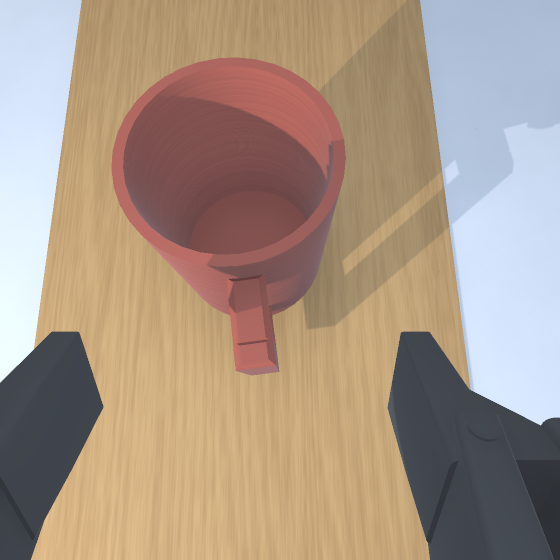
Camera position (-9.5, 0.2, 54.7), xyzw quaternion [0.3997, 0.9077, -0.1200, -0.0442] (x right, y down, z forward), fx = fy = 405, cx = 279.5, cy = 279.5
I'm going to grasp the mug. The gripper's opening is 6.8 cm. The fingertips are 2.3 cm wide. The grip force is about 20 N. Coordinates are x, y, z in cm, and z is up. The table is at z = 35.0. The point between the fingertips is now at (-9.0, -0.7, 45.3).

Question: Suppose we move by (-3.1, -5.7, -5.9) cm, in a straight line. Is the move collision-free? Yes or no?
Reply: No

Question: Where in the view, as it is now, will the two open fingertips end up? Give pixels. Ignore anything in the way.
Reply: (127, 222) and (294, 221)

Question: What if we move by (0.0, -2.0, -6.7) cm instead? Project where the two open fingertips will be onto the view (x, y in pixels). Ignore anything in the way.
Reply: (138, 343) and (310, 343)

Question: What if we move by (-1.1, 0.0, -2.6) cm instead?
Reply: (161, 347) and (393, 348)

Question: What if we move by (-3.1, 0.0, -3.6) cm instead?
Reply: (215, 304) and (424, 304)
